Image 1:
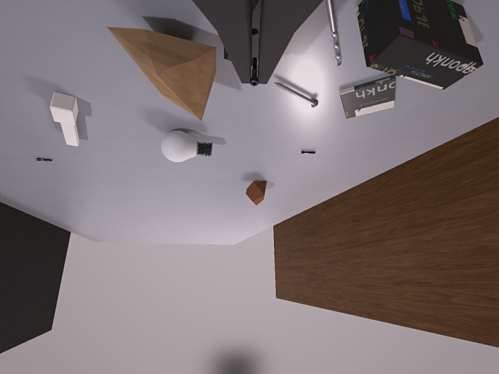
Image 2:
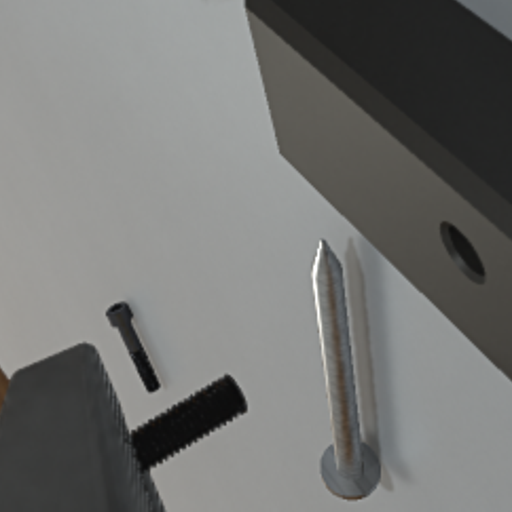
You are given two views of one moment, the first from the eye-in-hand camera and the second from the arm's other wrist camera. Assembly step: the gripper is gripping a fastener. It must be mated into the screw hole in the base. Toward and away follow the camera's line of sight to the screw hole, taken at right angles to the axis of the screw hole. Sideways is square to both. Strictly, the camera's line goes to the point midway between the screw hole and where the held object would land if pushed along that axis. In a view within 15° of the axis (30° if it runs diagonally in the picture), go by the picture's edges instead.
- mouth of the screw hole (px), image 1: (254, 32)
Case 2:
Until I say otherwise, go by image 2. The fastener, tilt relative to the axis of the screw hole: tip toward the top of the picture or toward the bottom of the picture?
down
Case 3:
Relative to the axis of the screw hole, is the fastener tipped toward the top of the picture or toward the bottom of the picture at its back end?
up
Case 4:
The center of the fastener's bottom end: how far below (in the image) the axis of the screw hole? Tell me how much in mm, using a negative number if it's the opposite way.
-0.3
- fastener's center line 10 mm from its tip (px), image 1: (254, 72)
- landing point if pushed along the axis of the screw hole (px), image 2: (457, 250)
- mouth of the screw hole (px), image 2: (462, 253)
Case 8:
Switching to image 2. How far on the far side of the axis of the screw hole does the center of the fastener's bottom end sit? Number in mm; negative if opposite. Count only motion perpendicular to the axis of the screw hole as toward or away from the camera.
0.6
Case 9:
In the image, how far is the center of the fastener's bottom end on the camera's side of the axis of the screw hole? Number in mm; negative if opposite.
-0.6
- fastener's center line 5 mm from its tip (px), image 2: (177, 428)
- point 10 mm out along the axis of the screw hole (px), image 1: (254, 45)
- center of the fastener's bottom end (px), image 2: (237, 392)
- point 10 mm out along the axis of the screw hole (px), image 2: (353, 323)
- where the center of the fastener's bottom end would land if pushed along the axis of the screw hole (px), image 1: (254, 33)
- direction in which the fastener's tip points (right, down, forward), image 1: [0.03, -0.95, 0.32]
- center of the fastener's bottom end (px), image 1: (254, 59)
